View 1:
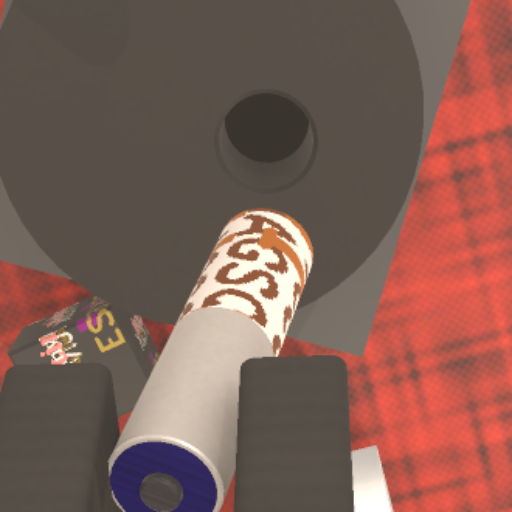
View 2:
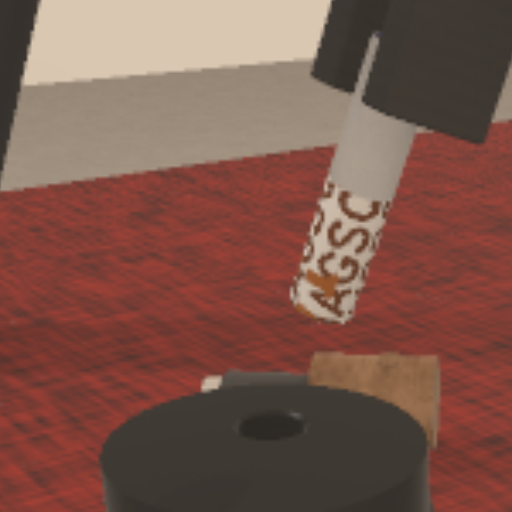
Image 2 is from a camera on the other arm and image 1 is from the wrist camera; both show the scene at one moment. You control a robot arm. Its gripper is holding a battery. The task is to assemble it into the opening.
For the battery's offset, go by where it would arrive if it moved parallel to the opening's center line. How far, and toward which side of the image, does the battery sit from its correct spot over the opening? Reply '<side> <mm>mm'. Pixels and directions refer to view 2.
right 9mm
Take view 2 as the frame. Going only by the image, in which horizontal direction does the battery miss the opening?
Rightward
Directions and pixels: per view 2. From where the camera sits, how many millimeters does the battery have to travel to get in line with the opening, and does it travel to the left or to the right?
9 mm, to the left
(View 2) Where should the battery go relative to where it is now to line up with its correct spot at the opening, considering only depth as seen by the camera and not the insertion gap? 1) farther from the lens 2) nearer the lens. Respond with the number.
2
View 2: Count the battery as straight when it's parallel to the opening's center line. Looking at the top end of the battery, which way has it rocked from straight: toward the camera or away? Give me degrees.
Toward the camera, 7°
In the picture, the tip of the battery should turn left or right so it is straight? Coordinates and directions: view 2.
right
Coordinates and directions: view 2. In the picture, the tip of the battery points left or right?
left
